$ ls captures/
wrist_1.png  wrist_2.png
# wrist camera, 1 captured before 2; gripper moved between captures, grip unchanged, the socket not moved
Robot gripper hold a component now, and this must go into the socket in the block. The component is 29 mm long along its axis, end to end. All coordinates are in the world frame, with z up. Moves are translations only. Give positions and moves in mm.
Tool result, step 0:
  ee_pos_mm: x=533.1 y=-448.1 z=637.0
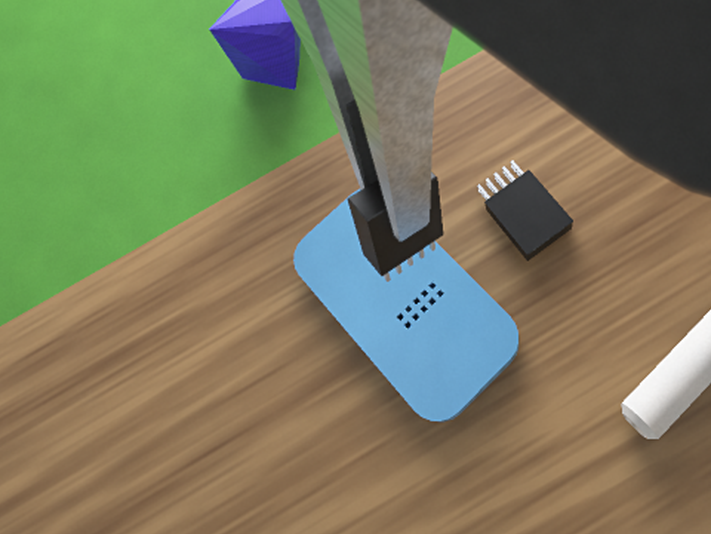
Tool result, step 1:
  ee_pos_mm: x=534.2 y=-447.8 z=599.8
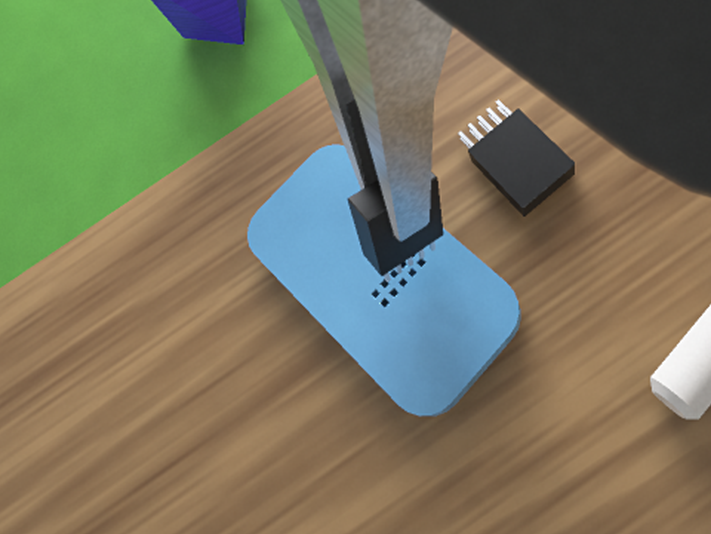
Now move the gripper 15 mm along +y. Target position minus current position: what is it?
x=0.0 y=15.0 z=0.0
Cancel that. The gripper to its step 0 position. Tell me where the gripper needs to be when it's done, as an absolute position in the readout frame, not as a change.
x=533.1 y=-448.1 z=637.0
